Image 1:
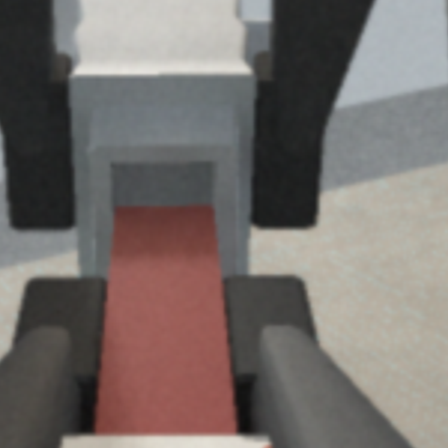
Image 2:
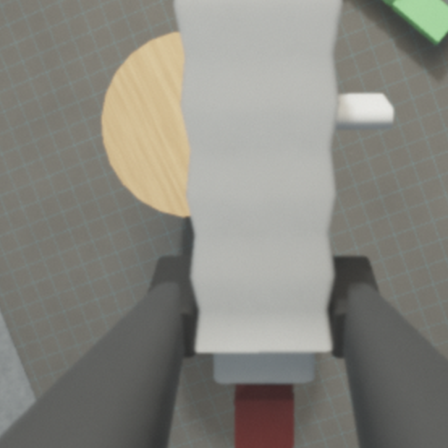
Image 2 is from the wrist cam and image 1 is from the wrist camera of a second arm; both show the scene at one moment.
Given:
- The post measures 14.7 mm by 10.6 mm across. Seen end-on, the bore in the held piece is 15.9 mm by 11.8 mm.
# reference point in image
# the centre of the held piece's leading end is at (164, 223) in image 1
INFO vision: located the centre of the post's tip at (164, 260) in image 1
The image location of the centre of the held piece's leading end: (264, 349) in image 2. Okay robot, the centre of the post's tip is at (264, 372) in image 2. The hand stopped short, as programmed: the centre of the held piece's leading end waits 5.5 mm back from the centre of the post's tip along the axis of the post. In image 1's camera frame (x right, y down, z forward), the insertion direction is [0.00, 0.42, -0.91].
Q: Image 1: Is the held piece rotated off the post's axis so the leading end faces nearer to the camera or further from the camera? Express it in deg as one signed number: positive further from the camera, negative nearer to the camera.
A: 10

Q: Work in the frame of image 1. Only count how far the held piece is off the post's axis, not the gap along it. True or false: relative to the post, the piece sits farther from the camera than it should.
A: False

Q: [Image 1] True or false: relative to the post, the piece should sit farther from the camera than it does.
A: True
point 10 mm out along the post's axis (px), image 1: (164, 225)
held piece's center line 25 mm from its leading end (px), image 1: (161, 119)
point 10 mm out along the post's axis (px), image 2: (264, 321)
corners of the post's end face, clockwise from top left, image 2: (246, 359), (282, 359), (284, 385), (244, 385)
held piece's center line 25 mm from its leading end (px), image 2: (262, 220)
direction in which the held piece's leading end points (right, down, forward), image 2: [0.01, 0.91, 0.41]
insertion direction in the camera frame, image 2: [0.00, 0.97, 0.25]
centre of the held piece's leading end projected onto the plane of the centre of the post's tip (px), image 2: (264, 377)
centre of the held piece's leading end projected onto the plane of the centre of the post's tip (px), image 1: (164, 242)
